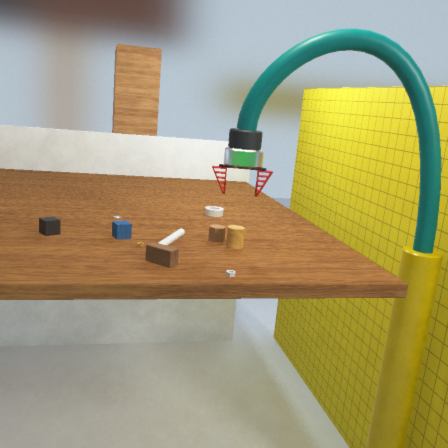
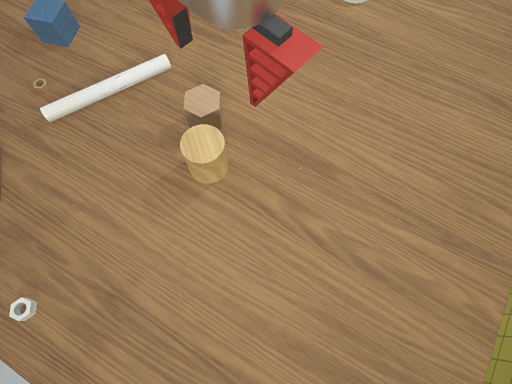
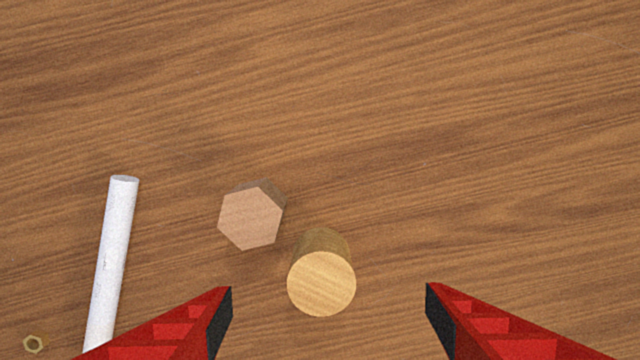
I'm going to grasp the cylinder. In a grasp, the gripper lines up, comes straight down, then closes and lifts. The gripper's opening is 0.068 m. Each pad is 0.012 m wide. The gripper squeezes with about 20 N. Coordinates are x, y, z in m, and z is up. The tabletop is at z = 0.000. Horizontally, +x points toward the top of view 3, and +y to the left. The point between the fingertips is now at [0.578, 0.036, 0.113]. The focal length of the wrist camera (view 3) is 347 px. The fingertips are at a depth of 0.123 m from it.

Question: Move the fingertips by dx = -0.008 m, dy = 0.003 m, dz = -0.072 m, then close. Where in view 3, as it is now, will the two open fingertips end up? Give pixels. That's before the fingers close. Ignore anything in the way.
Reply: [260, 248] and [381, 246]

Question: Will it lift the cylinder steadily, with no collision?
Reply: No.
